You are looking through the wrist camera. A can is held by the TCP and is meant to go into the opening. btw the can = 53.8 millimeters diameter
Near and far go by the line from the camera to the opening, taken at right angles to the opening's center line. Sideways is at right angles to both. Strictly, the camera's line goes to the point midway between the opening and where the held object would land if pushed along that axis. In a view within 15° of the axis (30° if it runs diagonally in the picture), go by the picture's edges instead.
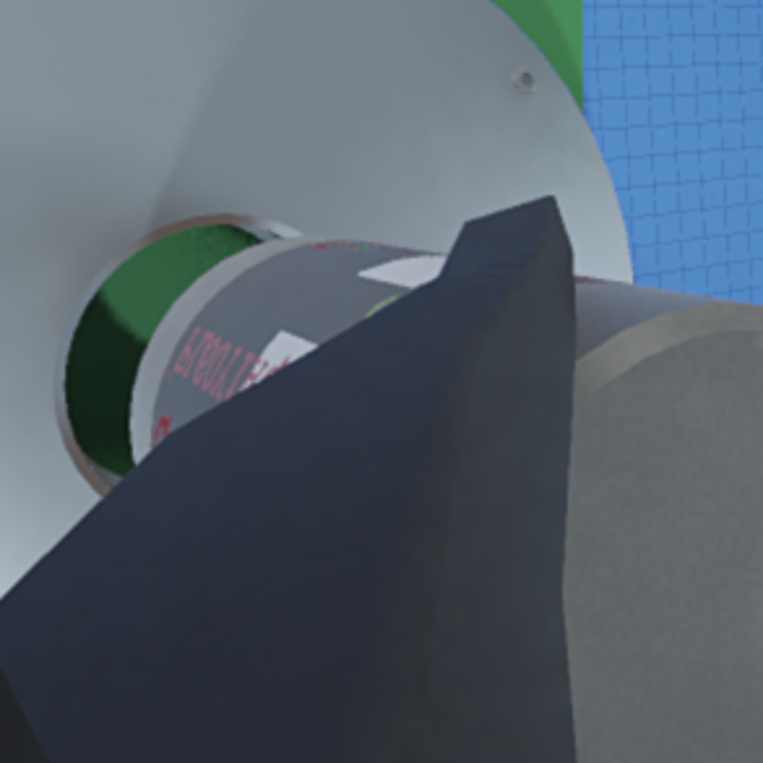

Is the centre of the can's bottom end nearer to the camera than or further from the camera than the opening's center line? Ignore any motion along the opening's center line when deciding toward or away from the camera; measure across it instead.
Further

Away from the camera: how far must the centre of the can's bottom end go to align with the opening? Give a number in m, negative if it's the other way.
-0.0019

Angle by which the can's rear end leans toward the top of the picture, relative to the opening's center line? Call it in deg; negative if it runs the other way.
0

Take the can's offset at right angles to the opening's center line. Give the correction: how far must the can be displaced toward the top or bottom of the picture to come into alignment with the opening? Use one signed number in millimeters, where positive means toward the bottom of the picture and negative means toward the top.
+2.2 mm
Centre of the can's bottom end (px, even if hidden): [302, 402]
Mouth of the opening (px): [223, 372]
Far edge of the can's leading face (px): [421, 471]
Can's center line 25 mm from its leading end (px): [360, 434]
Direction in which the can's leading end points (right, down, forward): [-0.50, -0.01, 0.87]
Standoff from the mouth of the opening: 0.0366 m
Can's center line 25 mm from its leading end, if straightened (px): [360, 435]
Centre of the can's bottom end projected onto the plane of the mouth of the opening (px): [238, 367]
